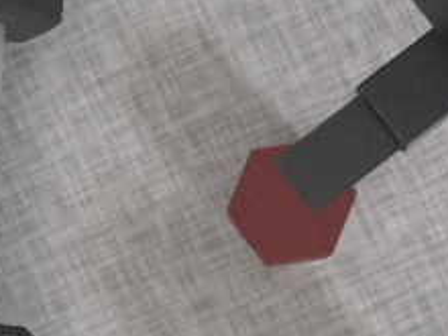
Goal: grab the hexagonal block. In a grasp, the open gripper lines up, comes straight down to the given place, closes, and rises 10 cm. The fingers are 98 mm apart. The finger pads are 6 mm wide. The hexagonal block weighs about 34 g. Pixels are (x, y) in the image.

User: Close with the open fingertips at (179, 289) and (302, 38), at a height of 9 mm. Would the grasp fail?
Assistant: Yes.
